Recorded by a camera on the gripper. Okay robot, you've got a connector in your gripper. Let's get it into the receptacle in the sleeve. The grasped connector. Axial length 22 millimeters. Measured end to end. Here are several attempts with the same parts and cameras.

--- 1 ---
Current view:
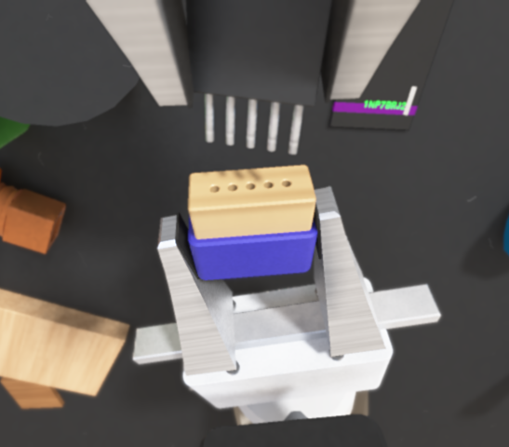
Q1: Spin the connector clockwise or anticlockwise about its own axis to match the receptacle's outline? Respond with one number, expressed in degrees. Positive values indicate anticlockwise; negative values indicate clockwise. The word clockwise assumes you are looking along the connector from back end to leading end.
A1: 17.3

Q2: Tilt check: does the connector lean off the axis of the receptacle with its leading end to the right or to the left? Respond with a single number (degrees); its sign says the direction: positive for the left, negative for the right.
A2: 4.8

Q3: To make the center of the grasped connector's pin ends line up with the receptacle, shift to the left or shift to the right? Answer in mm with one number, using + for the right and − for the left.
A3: 0

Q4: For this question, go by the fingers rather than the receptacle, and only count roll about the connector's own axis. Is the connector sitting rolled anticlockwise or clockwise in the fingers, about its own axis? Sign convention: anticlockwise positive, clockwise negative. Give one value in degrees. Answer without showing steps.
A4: -11.9

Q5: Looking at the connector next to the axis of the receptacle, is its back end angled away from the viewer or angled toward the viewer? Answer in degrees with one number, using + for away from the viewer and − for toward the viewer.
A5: 13.9

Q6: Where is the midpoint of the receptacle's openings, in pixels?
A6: [250, 185]

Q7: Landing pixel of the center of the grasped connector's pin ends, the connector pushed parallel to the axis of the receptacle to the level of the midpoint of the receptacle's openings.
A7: [251, 194]

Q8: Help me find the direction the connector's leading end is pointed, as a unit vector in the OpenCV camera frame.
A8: [-0.05, 0.80, 0.60]

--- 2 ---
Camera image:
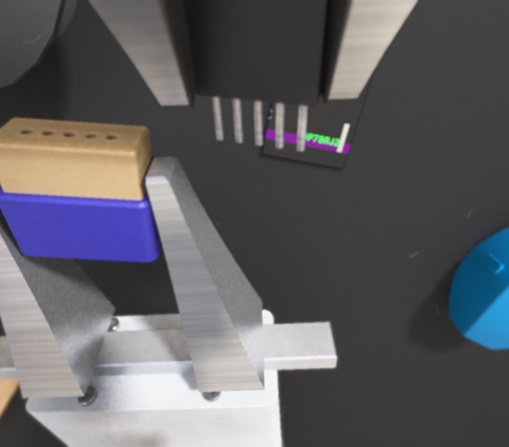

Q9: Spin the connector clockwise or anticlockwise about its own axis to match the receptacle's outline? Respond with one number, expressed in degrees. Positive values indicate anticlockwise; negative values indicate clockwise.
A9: 18.0

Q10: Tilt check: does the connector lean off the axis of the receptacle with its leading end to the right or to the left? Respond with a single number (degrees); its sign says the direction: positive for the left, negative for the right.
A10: -7.1

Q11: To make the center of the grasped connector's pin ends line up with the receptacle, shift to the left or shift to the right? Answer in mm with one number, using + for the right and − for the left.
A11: -31

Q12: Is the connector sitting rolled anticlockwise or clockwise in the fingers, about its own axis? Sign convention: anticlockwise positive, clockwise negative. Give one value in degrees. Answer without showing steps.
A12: -17.8

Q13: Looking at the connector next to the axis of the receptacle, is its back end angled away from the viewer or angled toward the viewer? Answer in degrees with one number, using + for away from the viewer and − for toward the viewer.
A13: -1.6

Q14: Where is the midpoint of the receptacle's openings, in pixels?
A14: [70, 133]

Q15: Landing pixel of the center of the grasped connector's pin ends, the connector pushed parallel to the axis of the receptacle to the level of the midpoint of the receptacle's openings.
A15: [258, 149]

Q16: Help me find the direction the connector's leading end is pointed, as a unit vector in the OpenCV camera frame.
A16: [0.05, 0.73, 0.68]

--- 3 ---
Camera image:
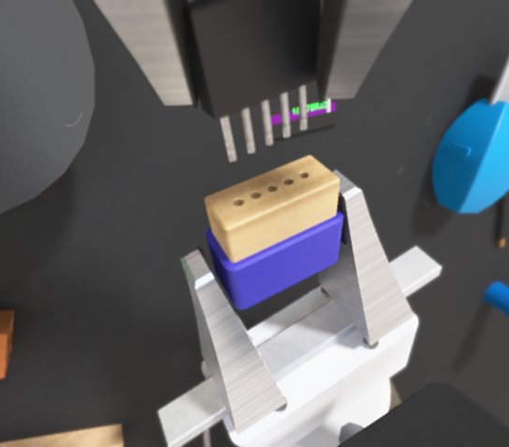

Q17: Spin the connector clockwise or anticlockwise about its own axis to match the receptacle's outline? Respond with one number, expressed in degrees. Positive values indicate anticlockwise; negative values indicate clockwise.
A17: -2.8

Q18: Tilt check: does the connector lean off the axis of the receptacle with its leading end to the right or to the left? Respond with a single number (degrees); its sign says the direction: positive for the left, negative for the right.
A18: -3.1

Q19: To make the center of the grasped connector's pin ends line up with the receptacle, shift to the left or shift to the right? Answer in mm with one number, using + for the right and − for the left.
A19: 0

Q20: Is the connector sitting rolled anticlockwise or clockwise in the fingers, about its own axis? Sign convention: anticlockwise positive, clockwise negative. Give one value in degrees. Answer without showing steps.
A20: 30.5

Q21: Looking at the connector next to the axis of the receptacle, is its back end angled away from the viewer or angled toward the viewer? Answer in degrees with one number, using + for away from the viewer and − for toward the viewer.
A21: 2.4

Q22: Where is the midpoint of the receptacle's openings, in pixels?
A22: [272, 187]

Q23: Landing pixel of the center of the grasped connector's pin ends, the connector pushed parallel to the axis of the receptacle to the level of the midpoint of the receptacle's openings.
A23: [272, 187]

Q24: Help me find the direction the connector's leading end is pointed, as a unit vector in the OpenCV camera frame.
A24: [0.15, 0.73, 0.67]

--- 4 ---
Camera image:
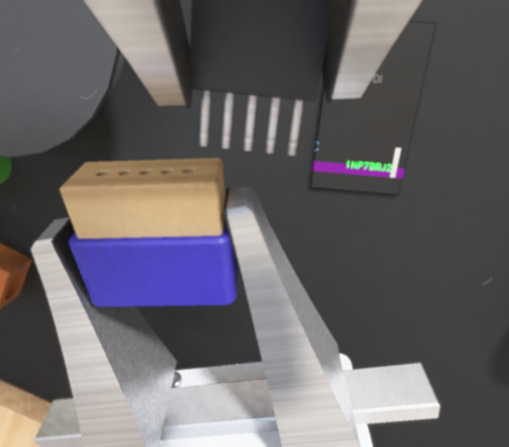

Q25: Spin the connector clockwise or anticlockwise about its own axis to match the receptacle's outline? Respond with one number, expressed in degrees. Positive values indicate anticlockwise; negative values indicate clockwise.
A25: 0.7

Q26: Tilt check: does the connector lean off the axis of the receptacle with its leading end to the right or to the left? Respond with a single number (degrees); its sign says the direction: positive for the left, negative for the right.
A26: 9.6

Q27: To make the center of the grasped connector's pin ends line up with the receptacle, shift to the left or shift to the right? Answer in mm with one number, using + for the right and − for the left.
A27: -17

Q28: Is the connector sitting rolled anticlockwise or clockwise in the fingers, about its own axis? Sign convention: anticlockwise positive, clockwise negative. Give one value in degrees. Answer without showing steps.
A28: 0.0

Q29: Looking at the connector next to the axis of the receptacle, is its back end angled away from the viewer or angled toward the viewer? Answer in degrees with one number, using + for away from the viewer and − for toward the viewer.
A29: 9.0

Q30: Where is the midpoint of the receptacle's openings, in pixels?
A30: [145, 171]

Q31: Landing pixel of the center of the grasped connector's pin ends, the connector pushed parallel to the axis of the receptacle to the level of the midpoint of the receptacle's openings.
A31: [248, 163]

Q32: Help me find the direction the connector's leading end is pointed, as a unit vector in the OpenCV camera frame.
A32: [-0.10, 0.92, 0.38]

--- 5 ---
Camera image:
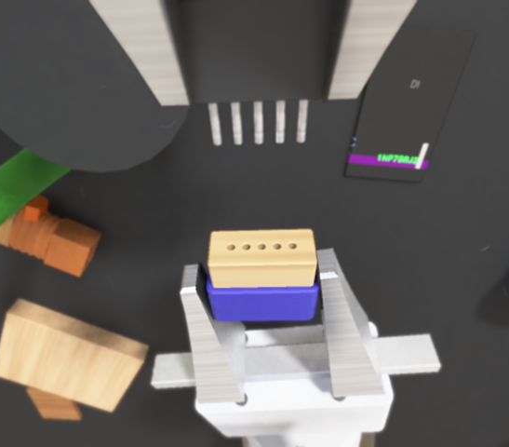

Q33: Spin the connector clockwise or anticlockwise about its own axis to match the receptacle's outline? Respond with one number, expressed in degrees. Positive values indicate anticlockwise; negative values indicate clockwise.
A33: 0.0

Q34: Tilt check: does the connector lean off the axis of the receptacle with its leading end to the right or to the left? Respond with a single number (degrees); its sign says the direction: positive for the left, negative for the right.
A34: 0.0

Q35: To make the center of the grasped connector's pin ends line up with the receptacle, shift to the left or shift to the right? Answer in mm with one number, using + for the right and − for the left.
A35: 0

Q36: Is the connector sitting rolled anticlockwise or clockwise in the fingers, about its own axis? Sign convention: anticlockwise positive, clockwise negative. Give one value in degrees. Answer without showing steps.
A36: 0.0

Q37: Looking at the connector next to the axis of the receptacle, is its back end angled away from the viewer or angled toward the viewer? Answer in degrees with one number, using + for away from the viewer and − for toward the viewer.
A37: 0.0

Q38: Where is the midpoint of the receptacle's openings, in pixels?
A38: [261, 246]

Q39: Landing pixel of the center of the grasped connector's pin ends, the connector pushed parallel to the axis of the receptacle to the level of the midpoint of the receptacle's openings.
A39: [261, 246]

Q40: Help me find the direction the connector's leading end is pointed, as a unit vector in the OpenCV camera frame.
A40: [0.05, 0.68, 0.74]

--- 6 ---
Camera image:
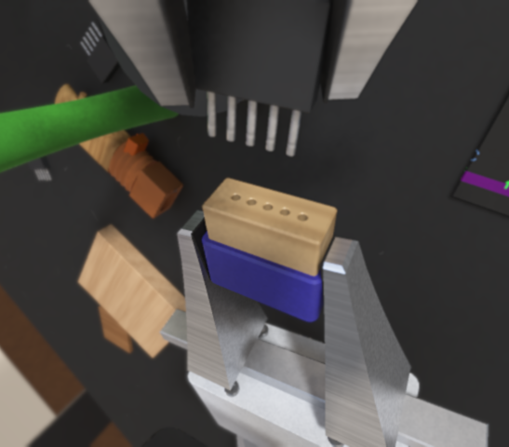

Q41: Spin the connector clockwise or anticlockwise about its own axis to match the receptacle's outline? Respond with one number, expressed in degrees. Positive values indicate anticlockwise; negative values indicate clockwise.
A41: -6.3

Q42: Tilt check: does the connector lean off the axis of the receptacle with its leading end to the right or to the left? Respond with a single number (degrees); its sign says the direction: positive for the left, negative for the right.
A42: 6.4

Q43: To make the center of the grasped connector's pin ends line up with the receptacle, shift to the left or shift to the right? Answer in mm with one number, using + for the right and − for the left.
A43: 3

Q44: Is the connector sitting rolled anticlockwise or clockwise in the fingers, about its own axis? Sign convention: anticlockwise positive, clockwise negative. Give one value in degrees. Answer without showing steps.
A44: -20.4

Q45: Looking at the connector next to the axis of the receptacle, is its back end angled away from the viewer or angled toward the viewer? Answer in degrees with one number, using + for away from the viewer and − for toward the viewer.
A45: 1.8

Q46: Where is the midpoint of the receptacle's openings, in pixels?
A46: [268, 206]

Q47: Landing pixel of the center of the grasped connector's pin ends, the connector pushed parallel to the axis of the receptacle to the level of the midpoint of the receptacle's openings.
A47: [254, 202]

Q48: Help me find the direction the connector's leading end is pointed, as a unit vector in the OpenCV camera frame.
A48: [-0.05, 0.73, 0.68]

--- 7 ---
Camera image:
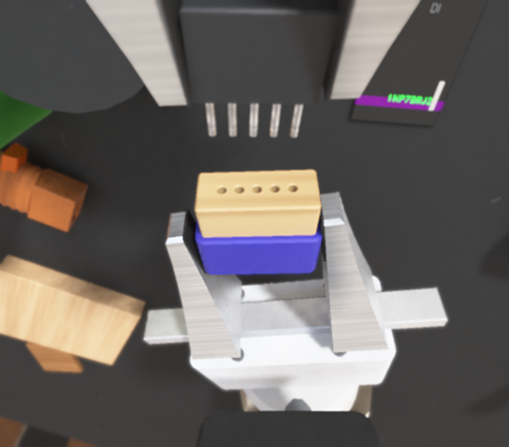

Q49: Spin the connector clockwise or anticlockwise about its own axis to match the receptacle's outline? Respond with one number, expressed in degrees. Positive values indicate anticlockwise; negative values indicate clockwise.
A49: 0.0

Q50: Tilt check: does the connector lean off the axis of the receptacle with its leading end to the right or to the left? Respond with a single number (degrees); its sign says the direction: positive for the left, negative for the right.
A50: 3.6

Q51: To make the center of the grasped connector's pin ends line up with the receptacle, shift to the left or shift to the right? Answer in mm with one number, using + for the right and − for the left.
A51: 0

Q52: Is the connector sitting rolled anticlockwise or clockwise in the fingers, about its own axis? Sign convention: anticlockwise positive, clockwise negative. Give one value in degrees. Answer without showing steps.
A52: -0.2

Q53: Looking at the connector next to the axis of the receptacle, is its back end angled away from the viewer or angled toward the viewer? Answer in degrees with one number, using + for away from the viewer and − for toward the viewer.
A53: -5.7

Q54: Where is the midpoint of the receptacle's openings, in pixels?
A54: [257, 188]

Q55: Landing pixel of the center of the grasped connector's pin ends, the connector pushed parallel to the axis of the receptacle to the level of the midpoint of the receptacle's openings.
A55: [255, 181]

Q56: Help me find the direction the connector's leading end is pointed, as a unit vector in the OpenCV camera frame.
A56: [-0.02, 0.50, 0.86]

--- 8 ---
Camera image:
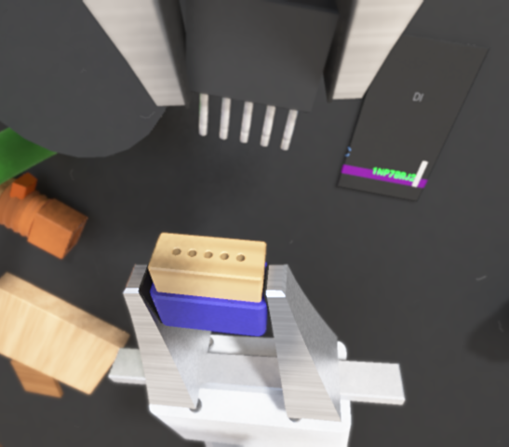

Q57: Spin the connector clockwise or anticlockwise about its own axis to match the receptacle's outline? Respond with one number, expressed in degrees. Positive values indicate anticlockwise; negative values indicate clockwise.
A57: 0.0

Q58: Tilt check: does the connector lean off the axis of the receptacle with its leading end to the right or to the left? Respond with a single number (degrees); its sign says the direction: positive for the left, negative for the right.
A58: 7.3

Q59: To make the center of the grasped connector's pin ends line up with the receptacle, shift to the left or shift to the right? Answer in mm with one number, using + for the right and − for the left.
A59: -8

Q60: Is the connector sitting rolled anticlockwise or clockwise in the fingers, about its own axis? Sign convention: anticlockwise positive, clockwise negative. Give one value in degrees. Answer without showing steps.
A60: -6.7

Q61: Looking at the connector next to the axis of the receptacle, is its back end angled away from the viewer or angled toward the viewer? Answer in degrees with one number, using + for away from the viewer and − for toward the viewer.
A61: -2.3

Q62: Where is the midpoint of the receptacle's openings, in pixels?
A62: [208, 254]

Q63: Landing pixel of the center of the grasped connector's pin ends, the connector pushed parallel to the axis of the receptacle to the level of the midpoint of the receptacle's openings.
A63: [245, 236]

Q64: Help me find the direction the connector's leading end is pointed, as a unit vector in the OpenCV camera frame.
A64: [-0.12, 0.65, 0.75]
